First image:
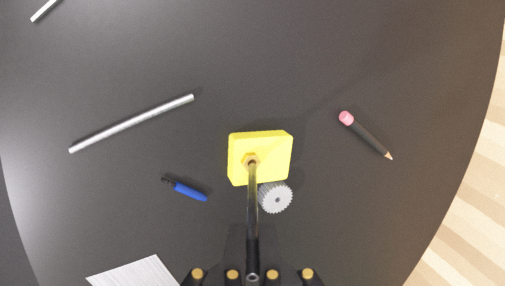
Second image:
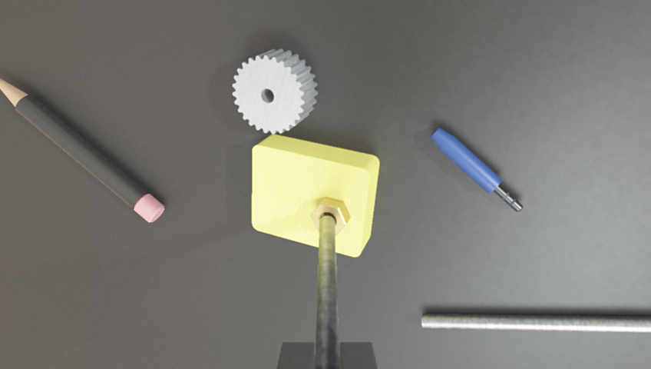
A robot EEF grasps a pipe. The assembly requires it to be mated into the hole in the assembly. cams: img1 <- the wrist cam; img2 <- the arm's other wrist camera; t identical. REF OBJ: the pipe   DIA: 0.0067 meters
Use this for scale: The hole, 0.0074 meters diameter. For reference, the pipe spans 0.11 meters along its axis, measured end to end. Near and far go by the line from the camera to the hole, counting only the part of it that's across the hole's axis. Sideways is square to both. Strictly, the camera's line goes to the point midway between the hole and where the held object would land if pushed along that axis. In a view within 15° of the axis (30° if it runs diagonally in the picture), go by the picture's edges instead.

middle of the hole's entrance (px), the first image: (252, 163)
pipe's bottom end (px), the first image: (252, 166)
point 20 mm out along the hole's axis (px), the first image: (261, 175)
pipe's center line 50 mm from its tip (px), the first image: (252, 204)
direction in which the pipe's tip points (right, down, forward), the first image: [0.00, -0.41, 0.91]
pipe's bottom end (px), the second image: (327, 222)
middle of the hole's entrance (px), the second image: (327, 220)
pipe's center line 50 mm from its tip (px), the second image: (327, 296)
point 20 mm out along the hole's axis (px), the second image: (309, 244)
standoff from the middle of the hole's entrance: 3.4 mm
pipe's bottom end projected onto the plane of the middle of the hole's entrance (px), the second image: (330, 219)
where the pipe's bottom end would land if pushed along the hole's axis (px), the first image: (251, 164)
